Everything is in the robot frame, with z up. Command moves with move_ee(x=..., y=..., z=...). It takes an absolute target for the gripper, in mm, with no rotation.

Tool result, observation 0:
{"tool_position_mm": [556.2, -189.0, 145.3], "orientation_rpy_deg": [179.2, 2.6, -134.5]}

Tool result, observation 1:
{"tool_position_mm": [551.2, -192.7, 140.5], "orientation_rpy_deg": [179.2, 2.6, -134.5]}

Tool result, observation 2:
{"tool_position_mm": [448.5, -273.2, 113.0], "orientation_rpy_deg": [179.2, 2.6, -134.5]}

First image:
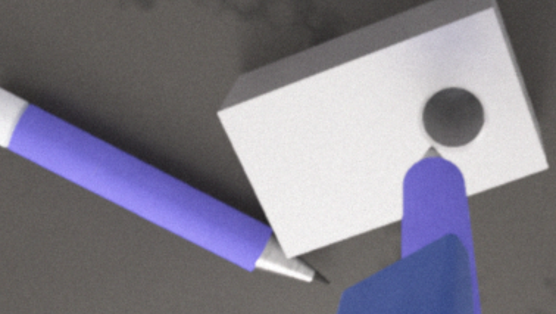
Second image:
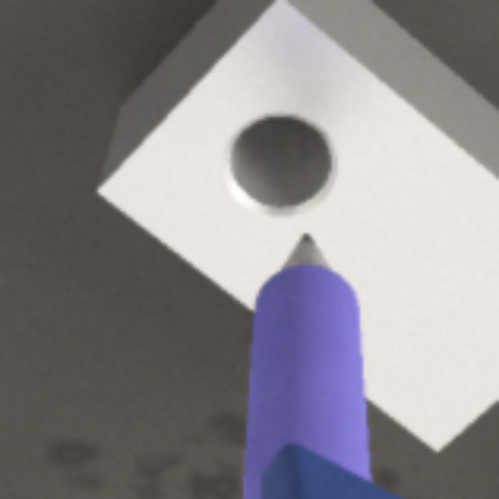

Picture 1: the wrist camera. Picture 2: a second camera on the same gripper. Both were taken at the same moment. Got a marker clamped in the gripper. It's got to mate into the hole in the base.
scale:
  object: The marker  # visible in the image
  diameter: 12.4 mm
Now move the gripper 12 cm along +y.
move_ee(x=448.5, y=-153.2, z=113.0)

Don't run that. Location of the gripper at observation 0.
[556.2, -189.0, 145.3]

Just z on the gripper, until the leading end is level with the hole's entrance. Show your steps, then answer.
Now at [448.5, -273.2, 113.0]
Move by [0.0, 0.0, -14.4]
x: 448.5 + 0.0 = 448.5
y: -273.2 + 0.0 = -273.2
z: 113.0 - 14.4 = 98.6
Answer: move_ee(x=448.5, y=-273.2, z=98.6)
